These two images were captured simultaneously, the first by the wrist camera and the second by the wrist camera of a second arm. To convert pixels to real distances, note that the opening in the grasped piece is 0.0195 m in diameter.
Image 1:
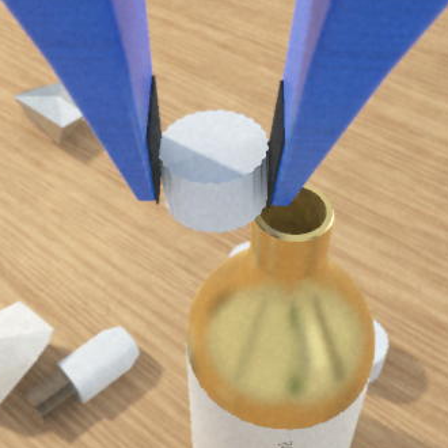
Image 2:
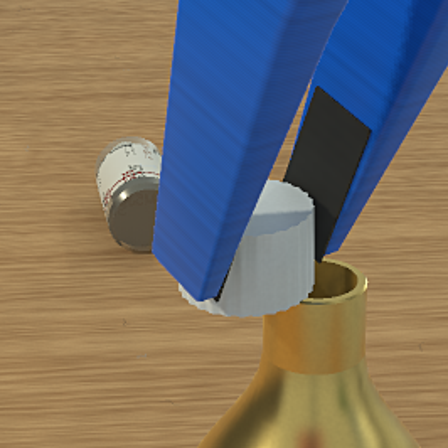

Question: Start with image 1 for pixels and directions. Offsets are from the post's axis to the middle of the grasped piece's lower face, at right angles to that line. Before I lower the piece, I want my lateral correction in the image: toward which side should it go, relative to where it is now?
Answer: The right.
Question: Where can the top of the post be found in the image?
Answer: (292, 209)
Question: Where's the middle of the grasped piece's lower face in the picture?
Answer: (216, 193)
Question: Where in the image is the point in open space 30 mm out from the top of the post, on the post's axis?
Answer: (303, 105)
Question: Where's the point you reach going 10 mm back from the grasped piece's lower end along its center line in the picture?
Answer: (214, 160)
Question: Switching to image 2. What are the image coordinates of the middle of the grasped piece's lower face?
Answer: (246, 282)
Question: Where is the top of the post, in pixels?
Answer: (315, 279)
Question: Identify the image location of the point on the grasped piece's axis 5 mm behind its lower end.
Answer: (245, 256)
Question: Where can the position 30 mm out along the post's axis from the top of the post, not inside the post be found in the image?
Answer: (319, 124)
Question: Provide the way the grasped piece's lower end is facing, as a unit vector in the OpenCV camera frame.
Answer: [0.01, 0.95, 0.32]
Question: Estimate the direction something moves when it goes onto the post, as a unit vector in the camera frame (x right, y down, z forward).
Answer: [-0.01, 0.96, 0.28]
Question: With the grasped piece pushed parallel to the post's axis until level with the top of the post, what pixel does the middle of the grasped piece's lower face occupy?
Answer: (245, 310)
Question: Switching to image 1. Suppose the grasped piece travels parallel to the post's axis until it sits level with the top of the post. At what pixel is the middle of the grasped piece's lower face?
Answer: (216, 209)
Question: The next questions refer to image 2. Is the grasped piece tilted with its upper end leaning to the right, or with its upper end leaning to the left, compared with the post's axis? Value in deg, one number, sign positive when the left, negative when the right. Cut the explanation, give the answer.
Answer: +1
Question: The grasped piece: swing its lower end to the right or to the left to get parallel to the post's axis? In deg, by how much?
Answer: left, 1°
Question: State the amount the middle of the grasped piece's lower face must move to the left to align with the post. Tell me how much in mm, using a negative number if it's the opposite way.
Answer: -12.3
